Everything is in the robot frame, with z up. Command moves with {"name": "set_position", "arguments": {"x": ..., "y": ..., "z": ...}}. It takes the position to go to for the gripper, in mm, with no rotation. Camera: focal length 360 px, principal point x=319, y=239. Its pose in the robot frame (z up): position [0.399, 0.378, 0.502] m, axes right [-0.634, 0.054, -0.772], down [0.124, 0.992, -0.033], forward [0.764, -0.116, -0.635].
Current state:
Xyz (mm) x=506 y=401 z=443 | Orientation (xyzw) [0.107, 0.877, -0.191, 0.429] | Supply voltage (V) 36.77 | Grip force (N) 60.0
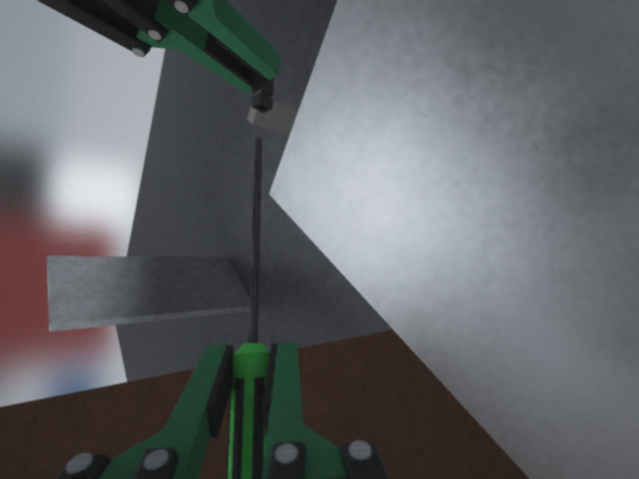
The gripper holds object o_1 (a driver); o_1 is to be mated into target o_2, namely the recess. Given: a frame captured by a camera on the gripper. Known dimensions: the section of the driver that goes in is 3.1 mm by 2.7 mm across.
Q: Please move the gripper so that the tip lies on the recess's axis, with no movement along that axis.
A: {"name": "set_position", "arguments": {"x": 517, "y": 402, "z": 436}}
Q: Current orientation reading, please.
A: [0.107, 0.877, -0.191, 0.429]
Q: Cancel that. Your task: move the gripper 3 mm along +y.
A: {"name": "set_position", "arguments": {"x": 506, "y": 404, "z": 443}}
